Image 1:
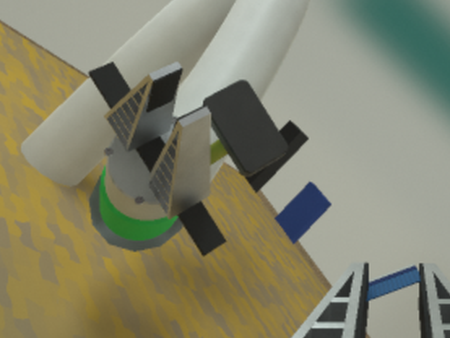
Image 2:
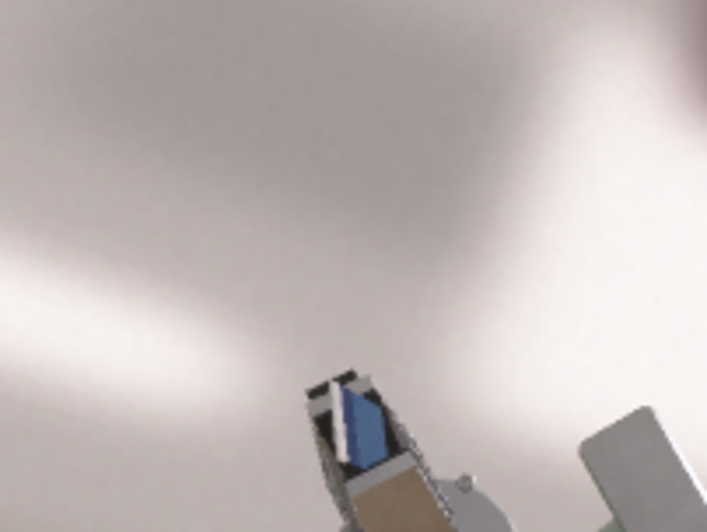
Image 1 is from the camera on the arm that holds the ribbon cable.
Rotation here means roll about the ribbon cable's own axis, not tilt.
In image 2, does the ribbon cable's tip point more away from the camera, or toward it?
toward
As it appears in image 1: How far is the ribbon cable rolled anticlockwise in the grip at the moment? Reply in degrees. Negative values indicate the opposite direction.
+20
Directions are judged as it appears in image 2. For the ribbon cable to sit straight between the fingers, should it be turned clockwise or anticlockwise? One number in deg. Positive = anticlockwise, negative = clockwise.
+20
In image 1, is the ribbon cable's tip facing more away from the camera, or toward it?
away
